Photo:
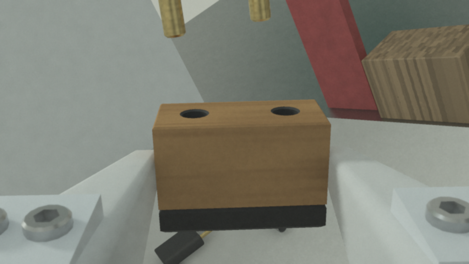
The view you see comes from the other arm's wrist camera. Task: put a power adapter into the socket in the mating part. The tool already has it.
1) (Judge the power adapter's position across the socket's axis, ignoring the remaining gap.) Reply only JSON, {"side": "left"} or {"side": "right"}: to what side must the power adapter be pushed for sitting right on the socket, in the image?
{"side": "right"}
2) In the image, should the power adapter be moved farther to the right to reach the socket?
Yes
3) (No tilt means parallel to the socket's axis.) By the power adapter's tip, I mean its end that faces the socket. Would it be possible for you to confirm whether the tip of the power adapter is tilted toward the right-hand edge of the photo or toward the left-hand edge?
It is tilted toward the right-hand edge.
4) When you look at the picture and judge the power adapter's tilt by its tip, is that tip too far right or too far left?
The tip is too far right.
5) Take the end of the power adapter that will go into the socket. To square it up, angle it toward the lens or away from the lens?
Away from the lens
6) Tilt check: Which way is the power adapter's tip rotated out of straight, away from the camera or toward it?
The tip is rotated 1.7° toward the camera.
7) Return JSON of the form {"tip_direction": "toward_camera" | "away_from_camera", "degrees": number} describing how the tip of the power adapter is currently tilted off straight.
{"tip_direction": "toward_camera", "degrees": 1.7}
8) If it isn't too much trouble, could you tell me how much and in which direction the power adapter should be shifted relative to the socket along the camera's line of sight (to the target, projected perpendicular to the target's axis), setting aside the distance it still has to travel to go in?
4 mm toward the camera
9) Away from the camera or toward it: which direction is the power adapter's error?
Away from the camera.
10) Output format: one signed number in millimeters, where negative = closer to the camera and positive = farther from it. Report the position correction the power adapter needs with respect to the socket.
-4
